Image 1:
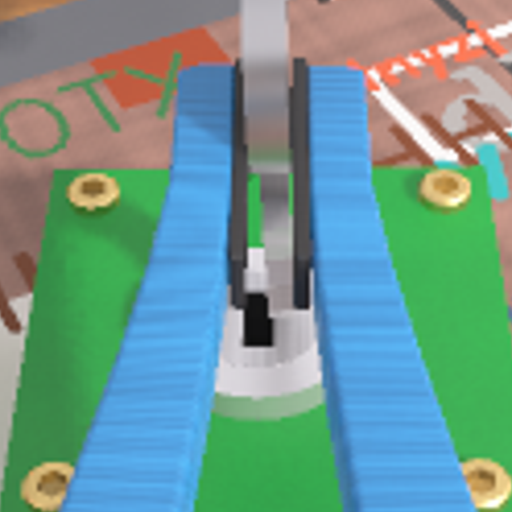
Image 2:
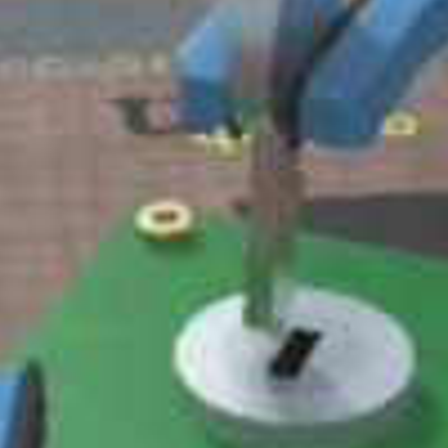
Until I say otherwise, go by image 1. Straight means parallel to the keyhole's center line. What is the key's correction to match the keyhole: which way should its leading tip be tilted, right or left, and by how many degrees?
Left, 2 degrees
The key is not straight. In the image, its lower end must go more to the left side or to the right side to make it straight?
left
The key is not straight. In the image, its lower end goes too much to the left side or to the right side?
right
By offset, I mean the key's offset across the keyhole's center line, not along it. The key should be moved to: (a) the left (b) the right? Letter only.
a
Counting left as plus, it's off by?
-3 mm
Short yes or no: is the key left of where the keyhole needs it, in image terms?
No
